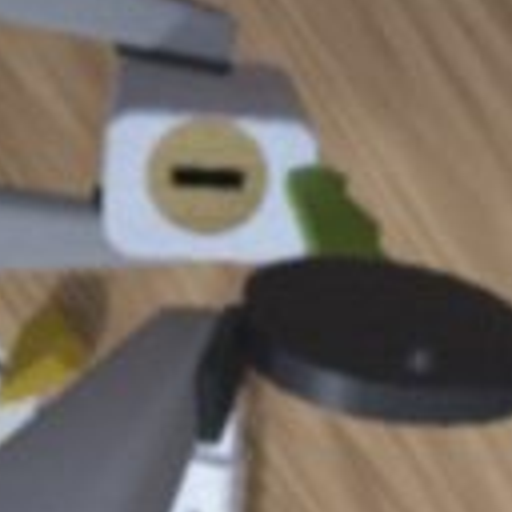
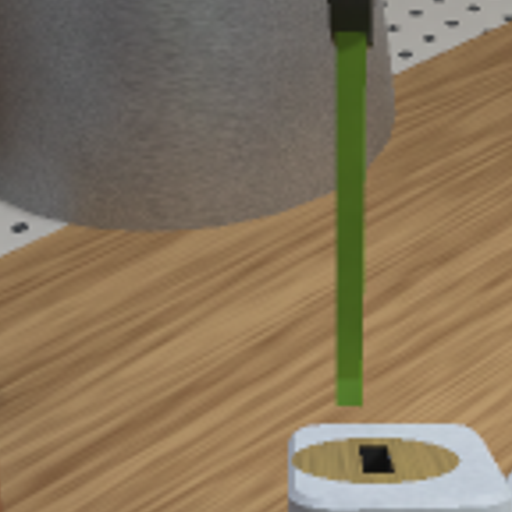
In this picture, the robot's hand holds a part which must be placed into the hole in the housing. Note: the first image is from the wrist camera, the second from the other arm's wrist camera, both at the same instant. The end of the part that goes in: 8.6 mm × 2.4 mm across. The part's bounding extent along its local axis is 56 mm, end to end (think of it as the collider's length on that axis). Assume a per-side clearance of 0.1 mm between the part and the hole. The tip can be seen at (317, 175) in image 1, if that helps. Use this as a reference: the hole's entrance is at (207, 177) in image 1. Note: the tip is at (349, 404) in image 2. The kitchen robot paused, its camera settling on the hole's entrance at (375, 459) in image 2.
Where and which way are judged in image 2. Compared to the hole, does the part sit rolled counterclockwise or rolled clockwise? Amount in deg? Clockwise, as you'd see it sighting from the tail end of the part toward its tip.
4° clockwise
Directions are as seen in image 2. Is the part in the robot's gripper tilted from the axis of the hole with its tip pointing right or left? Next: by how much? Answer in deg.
2° left
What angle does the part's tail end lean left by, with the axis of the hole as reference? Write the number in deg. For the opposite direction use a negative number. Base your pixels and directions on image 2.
-2
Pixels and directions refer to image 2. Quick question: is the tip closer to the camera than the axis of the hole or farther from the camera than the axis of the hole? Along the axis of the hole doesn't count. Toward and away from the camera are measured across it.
Farther
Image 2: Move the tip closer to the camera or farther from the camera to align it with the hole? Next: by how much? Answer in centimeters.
1.3 cm closer
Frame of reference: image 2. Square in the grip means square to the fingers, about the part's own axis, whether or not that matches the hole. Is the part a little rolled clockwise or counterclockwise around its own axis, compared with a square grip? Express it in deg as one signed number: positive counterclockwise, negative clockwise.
-12
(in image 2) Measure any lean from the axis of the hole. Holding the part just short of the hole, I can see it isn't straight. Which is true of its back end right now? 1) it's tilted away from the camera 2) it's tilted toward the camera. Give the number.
1
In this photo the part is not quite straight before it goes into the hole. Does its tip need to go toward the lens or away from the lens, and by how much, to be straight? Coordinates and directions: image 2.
Away from the lens, 2°
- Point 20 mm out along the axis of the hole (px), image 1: (214, 235)
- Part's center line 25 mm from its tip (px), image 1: (355, 255)
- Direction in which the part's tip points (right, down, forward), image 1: [-0.22, -0.47, 0.86]
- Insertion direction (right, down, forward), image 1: [-0.19, -0.44, 0.88]
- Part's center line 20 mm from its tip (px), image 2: (351, 170)
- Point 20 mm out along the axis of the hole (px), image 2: (373, 204)
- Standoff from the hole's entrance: 0.2 cm
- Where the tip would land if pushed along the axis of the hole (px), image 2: (349, 423)
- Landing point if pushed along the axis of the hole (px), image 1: (315, 170)
